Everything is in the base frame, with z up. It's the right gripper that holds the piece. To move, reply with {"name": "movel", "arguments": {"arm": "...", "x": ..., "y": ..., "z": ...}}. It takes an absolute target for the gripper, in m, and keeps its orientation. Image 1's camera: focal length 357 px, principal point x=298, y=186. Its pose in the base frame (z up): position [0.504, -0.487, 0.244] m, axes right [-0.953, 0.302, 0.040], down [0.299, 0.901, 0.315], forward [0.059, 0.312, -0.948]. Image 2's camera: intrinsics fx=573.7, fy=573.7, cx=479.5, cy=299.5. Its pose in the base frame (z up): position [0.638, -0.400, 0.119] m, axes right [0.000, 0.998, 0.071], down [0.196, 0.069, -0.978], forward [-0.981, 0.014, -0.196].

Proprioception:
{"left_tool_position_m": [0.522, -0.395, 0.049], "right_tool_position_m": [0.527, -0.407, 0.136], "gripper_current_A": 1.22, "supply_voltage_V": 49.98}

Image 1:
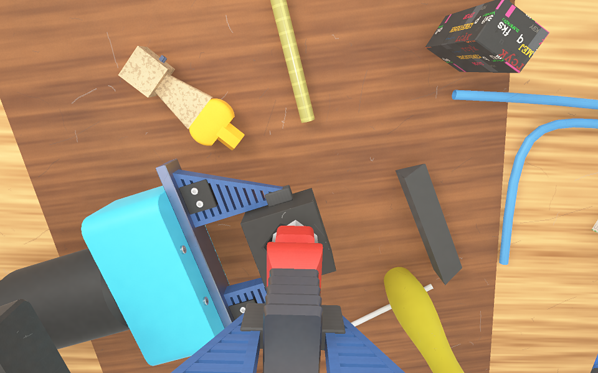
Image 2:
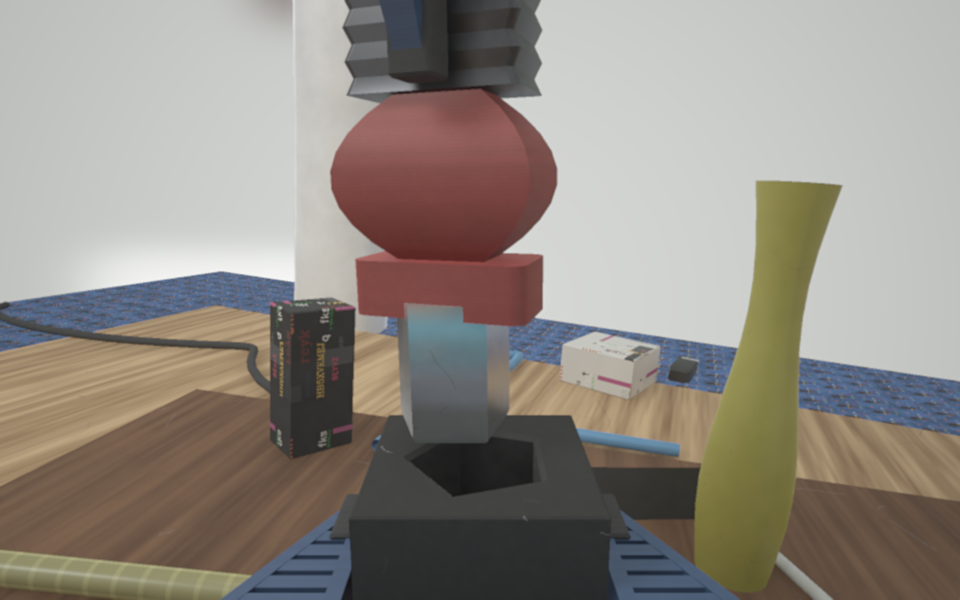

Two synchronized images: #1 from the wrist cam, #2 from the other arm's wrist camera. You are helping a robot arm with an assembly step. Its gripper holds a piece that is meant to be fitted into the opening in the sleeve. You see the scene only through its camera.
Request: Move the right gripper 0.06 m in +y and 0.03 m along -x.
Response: {"name": "movel", "arguments": {"arm": "right", "x": 0.497, "y": -0.347, "z": 0.136}}

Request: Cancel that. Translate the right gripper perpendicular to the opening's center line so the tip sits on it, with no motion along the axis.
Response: {"name": "movel", "arguments": {"arm": "right", "x": 0.532, "y": -0.402, "z": 0.136}}
